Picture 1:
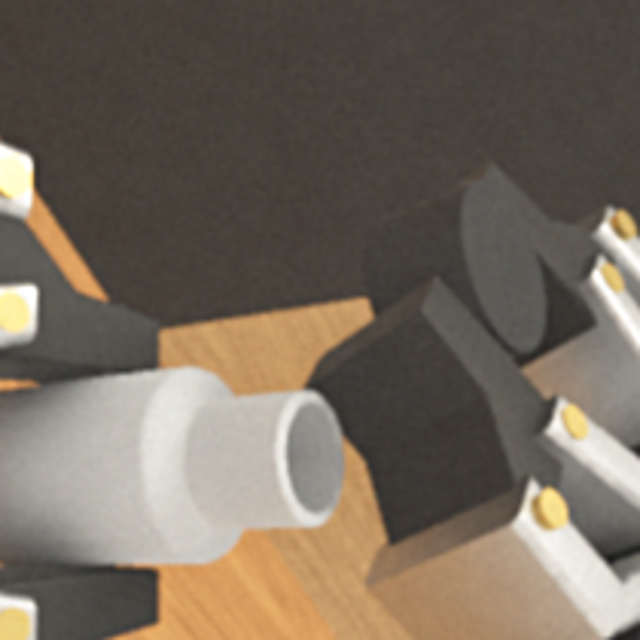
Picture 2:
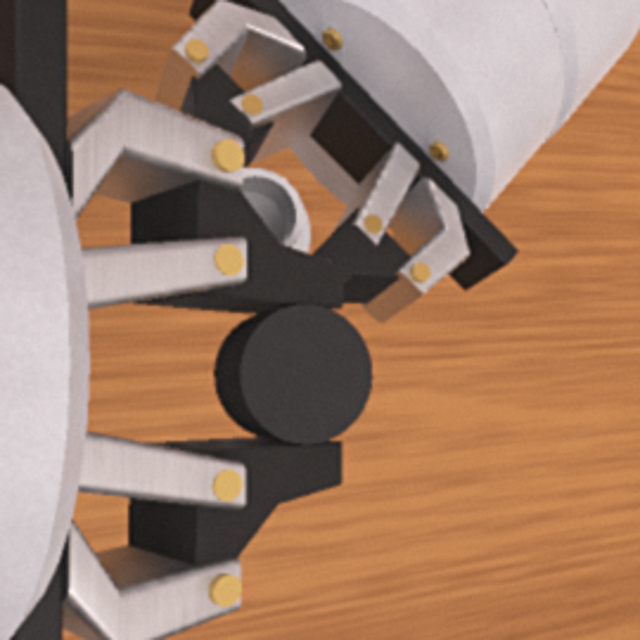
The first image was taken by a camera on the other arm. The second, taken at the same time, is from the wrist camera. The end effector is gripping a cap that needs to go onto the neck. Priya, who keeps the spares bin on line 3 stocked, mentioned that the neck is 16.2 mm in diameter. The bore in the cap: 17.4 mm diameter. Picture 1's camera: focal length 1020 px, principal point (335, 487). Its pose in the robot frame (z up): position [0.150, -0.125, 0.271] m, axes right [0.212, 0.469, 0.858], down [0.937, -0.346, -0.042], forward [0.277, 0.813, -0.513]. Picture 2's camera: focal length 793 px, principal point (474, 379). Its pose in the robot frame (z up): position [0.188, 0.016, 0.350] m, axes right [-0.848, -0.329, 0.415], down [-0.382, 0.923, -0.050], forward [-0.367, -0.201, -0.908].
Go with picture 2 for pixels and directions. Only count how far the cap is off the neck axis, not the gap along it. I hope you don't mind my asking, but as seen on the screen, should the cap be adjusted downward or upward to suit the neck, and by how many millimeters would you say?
Upward, 29.1 mm

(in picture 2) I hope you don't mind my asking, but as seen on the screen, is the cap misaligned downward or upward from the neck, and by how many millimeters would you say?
Downward, 29.1 mm

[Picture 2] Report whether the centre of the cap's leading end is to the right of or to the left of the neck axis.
Right

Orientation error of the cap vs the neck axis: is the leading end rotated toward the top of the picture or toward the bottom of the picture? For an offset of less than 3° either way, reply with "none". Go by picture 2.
none
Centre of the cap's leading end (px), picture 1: (409, 299)
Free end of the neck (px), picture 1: (313, 458)
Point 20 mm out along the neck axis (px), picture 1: (473, 448)
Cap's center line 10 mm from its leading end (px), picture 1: (475, 276)
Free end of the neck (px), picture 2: (259, 213)
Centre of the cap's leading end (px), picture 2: (277, 375)
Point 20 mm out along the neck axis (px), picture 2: (276, 186)
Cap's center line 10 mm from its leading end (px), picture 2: (299, 374)
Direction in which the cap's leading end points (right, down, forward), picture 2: [-0.56, 0.01, 0.83]
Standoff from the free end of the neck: 4.6 mm
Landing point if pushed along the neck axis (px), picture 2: (273, 375)
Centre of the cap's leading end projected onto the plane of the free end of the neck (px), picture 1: (378, 304)
